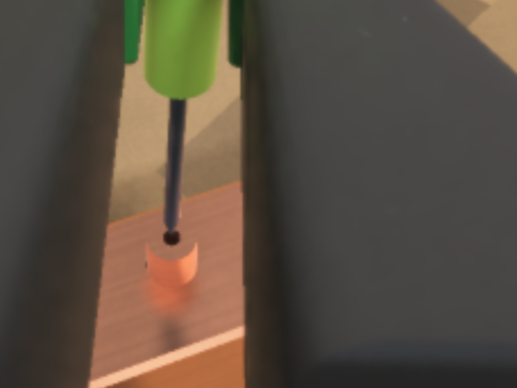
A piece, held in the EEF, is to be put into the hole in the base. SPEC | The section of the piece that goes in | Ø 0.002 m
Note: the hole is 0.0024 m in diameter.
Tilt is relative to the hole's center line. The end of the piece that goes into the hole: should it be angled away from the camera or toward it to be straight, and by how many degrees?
Away from the camera, 3°
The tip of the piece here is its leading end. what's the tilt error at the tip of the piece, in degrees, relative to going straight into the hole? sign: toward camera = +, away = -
+3°
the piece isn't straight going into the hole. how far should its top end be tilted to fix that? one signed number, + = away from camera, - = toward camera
-3°
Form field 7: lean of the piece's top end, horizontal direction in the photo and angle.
Right, 2°
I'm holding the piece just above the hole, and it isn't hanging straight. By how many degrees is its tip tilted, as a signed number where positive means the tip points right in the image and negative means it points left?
-2°
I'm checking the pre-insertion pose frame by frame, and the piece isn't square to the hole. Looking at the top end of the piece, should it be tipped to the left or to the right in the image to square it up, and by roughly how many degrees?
To the left, about 2°
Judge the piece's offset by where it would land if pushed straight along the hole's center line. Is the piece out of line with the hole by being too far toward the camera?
Yes
